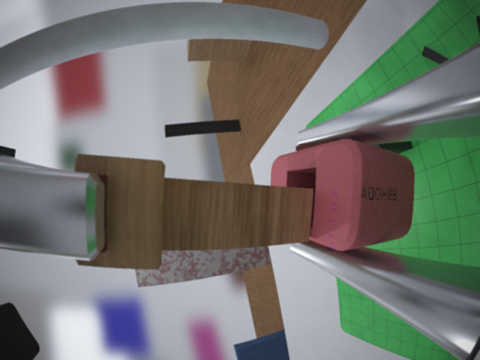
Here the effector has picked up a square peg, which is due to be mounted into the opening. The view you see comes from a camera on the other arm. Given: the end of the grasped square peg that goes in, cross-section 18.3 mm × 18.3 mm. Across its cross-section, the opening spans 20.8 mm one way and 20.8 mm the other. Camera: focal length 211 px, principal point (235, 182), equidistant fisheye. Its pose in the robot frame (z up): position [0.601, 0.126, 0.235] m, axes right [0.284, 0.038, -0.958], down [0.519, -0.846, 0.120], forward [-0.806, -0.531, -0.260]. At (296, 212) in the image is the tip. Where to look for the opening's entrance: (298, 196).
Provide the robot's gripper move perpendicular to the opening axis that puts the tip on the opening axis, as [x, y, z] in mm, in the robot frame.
[-4.2, 4.5, -1.1]

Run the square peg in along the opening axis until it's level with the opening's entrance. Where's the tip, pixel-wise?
(299, 212)

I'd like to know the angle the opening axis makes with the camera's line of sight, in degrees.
57

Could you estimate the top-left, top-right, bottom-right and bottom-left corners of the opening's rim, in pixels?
(287, 170), (316, 167), (312, 227), (284, 219)

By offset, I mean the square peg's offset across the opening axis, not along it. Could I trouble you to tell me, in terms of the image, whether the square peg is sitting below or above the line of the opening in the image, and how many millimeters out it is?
Below, 6.2 mm

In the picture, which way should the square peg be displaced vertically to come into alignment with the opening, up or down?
Up

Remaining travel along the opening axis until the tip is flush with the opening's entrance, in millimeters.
1.4 mm

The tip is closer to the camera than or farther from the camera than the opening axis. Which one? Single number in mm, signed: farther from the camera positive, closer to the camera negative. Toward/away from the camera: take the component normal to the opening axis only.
-0.7

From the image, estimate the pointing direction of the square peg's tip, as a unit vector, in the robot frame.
[-0.03, -0.24, -0.97]

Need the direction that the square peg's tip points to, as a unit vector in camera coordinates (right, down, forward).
[0.91, 0.07, 0.40]

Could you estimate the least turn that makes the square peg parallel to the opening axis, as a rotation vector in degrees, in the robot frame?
[5, -7, 1]

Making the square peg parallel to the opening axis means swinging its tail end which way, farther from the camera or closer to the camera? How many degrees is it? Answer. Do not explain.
8 degrees farther

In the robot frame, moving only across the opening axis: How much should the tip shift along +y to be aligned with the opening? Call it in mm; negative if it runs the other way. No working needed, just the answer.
+4.5
